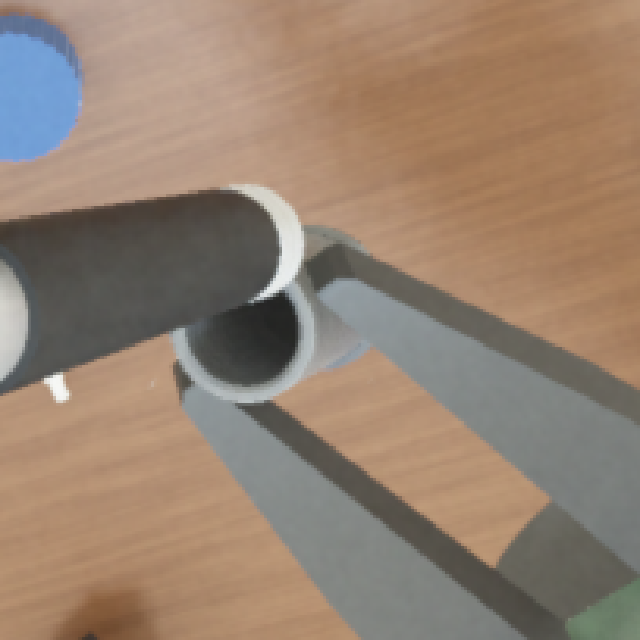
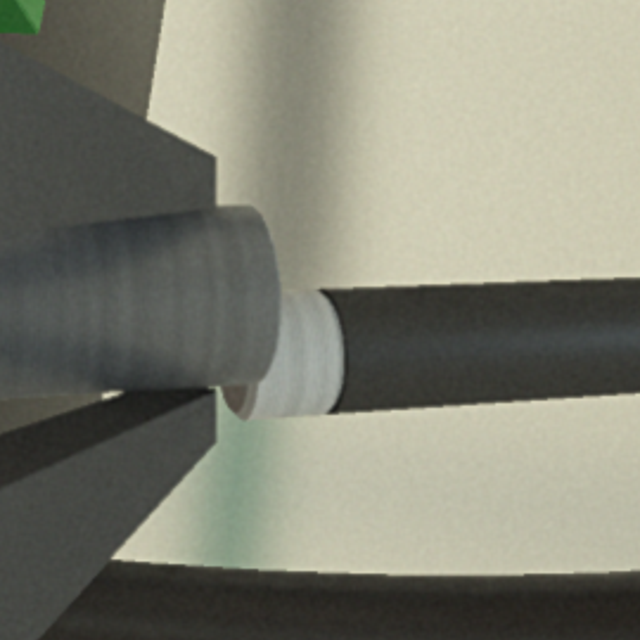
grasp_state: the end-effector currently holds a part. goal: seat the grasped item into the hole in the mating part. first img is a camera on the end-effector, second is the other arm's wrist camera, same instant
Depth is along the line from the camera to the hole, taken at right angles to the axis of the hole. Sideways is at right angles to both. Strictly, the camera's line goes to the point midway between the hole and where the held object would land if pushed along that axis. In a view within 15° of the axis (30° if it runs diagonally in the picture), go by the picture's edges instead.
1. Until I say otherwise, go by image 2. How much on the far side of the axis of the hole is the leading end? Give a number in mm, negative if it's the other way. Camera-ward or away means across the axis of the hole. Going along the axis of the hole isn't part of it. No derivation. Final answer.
10

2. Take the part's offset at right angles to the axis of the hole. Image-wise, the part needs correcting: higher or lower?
Higher

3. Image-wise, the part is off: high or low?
Low
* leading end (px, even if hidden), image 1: (248, 241)
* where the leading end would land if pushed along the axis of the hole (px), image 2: (230, 356)
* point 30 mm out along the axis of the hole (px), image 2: (473, 285)
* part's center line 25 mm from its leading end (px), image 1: (194, 255)
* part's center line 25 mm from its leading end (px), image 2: (408, 346)
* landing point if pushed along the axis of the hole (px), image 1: (249, 240)

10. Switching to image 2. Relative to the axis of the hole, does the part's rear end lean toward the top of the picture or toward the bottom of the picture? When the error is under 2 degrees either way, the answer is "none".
none
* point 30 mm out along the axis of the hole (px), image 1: (172, 356)
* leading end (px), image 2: (231, 356)
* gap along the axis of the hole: 0 mm
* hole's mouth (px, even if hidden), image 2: (252, 293)
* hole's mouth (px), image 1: (239, 328)

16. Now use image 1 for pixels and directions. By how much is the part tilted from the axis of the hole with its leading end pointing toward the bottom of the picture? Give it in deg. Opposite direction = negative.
0

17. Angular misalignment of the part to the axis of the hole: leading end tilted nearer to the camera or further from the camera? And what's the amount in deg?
0 degrees
